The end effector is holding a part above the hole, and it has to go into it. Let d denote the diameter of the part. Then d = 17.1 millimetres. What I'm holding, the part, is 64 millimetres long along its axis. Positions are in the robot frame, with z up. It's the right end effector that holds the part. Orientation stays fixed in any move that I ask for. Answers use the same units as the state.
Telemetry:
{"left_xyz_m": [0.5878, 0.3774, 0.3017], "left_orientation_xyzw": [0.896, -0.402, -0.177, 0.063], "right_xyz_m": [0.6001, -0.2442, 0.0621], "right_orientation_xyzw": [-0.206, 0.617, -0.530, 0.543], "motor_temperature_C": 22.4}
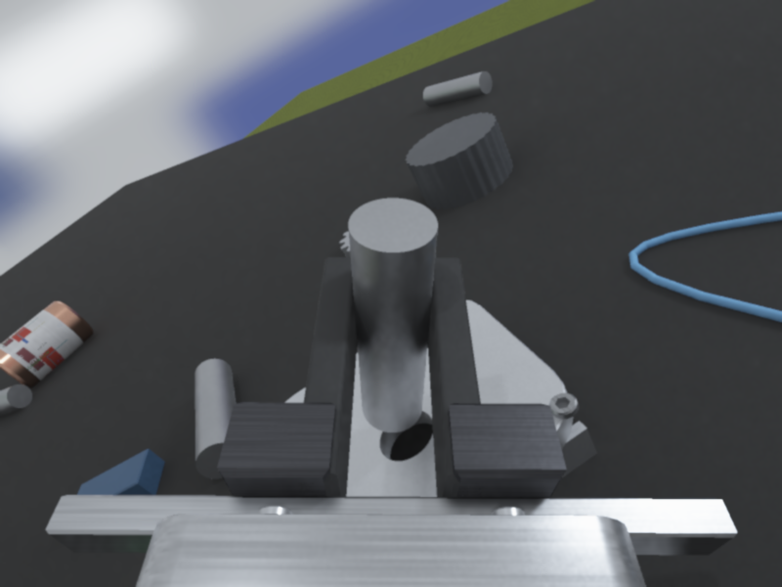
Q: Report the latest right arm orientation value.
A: [-0.206, 0.617, -0.530, 0.543]
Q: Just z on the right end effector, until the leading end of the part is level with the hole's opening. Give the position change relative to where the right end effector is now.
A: [0.0000, 0.0000, -0.0096]
